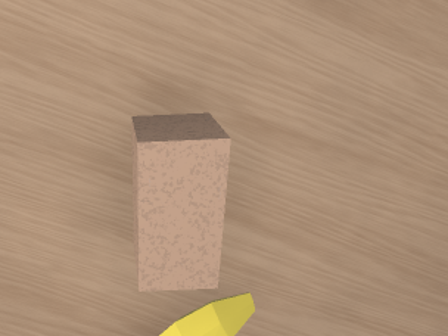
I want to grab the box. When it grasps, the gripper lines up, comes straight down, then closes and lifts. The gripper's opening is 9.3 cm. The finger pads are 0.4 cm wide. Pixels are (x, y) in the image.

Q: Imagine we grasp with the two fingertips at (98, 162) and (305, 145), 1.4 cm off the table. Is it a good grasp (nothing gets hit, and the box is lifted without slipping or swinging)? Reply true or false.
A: true
